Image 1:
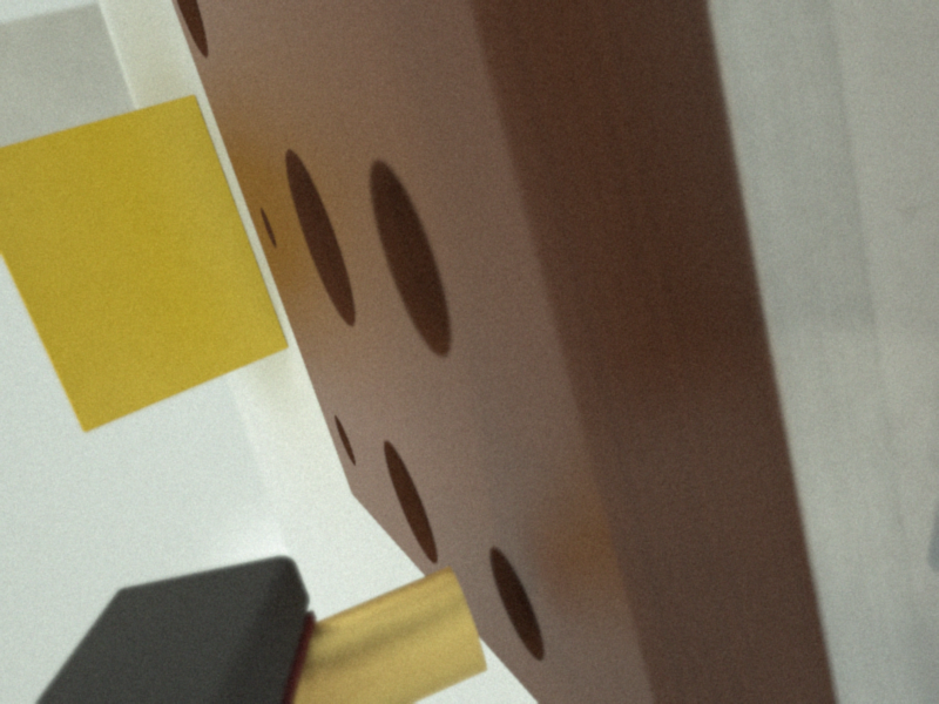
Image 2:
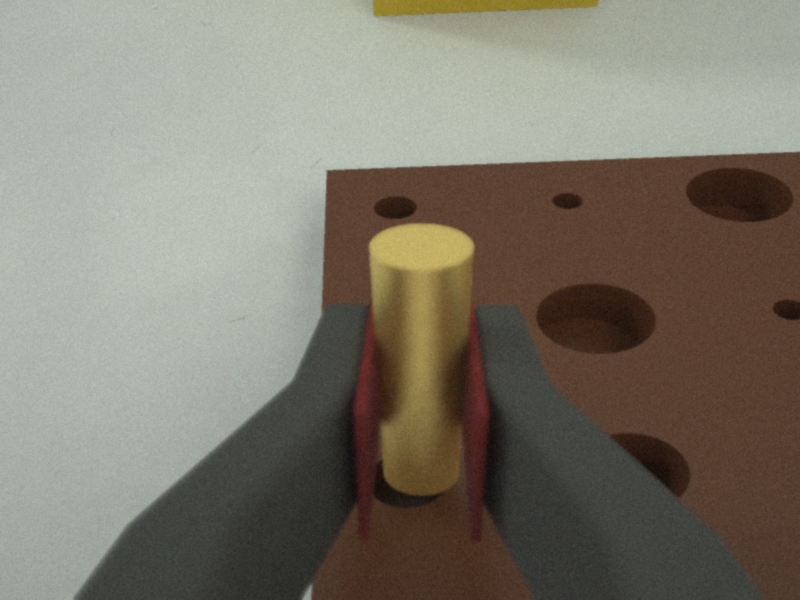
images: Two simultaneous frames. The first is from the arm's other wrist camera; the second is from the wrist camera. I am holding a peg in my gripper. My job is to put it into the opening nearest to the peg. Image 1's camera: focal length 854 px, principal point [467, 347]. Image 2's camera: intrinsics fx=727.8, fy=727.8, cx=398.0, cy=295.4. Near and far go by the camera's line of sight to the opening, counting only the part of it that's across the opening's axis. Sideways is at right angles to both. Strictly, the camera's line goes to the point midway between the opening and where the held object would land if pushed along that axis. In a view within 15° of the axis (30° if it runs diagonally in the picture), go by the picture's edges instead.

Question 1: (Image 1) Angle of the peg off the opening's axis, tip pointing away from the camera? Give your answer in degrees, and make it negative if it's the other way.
-7

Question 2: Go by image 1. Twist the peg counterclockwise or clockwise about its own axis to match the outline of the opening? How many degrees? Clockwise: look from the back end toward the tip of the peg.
4° counterclockwise

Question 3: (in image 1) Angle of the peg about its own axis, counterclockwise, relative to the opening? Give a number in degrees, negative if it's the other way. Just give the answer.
-4

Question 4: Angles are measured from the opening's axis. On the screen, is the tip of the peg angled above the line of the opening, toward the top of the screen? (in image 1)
No

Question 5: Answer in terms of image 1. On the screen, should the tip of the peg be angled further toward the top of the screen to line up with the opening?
Yes

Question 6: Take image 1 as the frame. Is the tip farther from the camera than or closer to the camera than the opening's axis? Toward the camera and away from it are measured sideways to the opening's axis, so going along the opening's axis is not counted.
Closer

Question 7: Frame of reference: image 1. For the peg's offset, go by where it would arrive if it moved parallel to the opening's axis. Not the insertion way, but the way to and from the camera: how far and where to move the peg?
3 mm farther from the camera
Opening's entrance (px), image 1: [516, 604]
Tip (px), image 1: [468, 618]
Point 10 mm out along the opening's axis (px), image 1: [451, 639]
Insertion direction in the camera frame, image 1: [0.87, -0.37, 0.33]
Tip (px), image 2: [421, 472]
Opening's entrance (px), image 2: [407, 479]
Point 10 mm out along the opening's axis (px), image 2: [406, 459]
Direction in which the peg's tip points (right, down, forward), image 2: [0.02, 0.71, 0.70]
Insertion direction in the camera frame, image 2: [0.02, 0.60, 0.80]
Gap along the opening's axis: 7 mm
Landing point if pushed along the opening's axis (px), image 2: [421, 486]
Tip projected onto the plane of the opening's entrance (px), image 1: [516, 591]

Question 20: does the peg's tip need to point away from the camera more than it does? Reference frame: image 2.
yes

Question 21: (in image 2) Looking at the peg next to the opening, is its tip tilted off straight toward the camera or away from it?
Its tip is tilted off toward the camera.
